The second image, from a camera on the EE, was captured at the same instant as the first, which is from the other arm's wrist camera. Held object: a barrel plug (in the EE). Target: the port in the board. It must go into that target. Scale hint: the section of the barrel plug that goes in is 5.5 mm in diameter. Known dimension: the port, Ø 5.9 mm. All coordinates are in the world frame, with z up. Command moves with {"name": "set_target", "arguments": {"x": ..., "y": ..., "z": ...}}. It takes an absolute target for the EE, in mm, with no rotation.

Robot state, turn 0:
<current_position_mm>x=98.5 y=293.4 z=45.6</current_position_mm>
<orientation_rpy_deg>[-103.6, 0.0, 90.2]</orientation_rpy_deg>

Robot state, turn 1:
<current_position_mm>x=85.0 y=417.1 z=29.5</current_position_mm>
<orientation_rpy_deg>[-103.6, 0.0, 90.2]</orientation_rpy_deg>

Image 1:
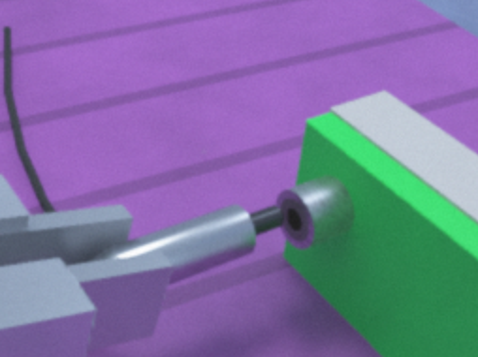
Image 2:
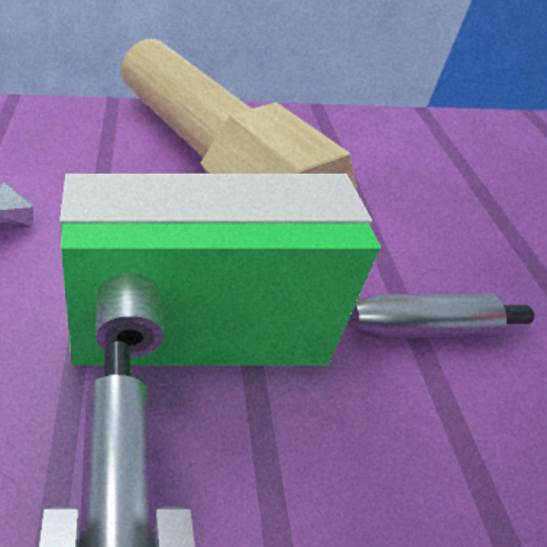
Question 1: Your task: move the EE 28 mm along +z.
{"name": "set_target", "arguments": {"x": 85.0, "y": 417.1, "z": 57.5}}
